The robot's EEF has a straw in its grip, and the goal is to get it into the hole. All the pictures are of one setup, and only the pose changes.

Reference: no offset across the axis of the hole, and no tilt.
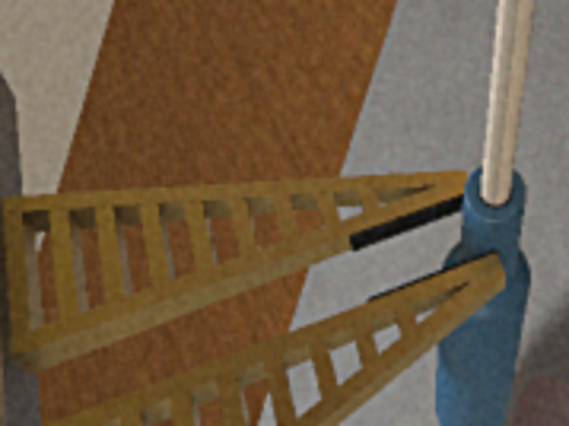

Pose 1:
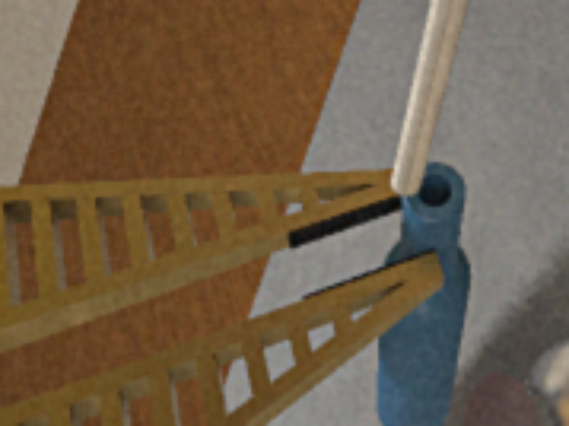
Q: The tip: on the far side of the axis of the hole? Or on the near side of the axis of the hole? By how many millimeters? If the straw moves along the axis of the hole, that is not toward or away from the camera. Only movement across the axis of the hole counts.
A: Far side, 0.4 mm
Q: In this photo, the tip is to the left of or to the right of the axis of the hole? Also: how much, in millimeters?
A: Left, 5.2 mm
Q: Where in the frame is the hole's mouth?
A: [434, 190]
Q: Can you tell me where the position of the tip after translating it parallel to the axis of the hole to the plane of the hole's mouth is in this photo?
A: [405, 187]
